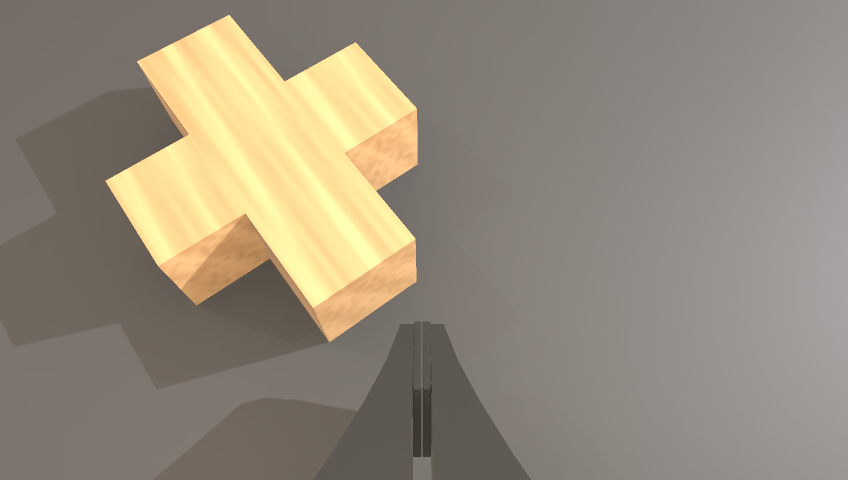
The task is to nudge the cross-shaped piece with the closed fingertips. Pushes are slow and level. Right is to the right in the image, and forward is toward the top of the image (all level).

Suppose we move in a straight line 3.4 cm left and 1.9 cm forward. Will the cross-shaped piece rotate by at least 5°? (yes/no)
yes

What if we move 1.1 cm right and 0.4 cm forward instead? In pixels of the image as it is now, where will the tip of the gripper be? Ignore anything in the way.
(474, 334)

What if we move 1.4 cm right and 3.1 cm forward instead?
(485, 217)
